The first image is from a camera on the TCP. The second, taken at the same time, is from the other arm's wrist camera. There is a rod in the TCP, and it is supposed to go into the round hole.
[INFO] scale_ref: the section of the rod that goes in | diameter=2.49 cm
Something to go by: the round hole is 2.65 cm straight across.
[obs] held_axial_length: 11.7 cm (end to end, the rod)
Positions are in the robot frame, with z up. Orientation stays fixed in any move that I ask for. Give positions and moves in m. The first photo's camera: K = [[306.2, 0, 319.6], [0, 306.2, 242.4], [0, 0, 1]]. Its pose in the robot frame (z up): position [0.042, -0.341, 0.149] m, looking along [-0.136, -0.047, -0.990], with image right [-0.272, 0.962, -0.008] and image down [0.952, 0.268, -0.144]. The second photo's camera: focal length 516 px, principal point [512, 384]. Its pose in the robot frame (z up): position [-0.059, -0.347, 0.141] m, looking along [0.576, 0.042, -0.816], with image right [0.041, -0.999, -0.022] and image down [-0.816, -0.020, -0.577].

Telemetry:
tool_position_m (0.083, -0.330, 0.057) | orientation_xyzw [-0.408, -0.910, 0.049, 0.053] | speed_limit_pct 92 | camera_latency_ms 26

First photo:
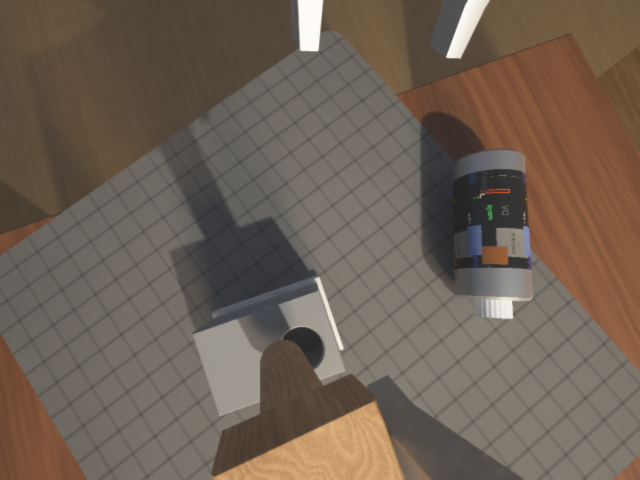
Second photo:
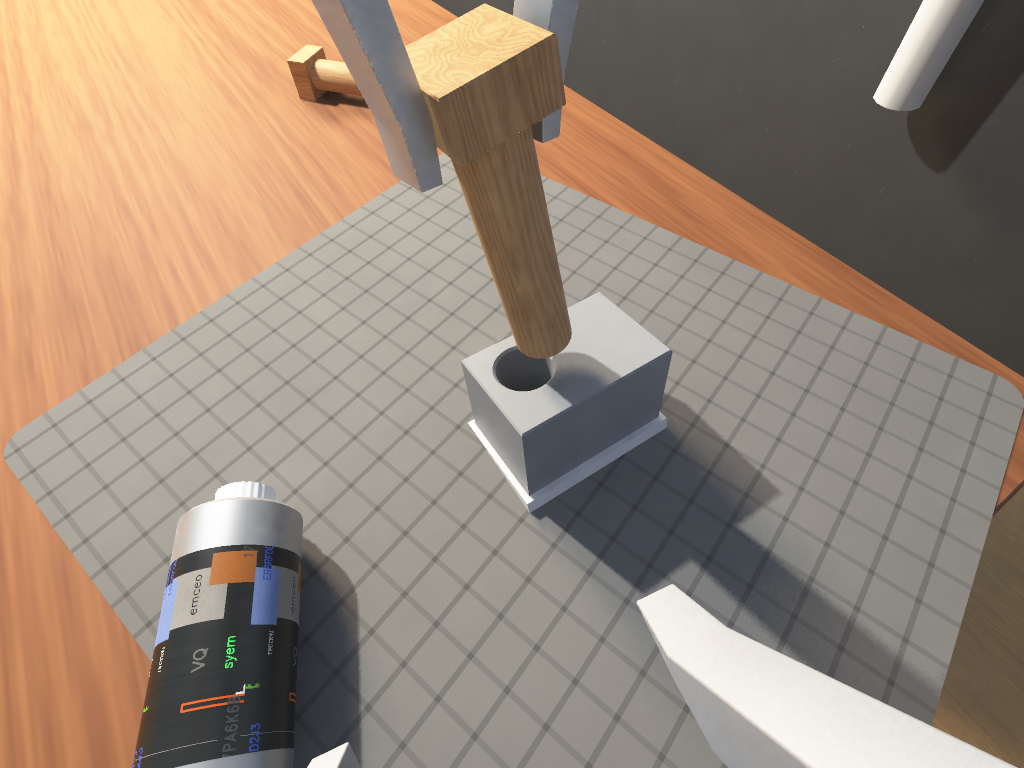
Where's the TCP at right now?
(0.083, -0.330, 0.057)
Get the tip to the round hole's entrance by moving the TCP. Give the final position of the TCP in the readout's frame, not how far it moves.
(0.076, -0.322, 0.043)
